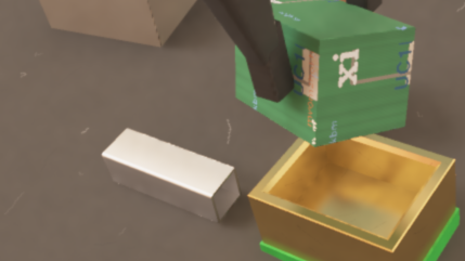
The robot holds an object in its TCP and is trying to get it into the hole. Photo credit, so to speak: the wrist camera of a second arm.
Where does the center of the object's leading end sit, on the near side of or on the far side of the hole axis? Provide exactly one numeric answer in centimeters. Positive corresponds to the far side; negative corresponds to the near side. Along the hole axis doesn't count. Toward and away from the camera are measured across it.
0.1
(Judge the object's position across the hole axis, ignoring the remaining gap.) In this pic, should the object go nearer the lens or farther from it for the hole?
Nearer
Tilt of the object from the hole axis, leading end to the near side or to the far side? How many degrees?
near side, 19°
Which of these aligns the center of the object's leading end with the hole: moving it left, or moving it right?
right
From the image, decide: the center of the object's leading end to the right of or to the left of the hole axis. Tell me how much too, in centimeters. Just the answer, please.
left, 0.8 cm
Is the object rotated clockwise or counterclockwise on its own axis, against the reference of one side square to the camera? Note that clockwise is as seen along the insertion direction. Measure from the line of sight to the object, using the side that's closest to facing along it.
counterclockwise
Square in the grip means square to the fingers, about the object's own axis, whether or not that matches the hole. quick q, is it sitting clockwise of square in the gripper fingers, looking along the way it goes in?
yes
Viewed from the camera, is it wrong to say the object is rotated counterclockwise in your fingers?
Yes
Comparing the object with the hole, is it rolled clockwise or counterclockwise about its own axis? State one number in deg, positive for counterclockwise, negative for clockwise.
-22
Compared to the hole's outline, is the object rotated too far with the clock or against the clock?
with
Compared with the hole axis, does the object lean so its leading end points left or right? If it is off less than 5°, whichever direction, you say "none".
left
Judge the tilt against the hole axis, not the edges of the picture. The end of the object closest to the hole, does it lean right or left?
It leans left.
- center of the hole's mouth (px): [351, 176]
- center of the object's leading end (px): [317, 112]
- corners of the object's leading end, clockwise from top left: [235, 98], [320, 83], [404, 127], [314, 147]
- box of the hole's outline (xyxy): [267, 127, 435, 235]
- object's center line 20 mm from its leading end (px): [320, 60]
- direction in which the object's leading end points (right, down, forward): [-0.06, 0.88, 0.46]
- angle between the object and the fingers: 21°
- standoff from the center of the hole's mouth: 3.6 cm
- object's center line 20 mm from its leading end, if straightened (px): [309, 69]
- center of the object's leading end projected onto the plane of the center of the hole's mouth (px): [331, 178]
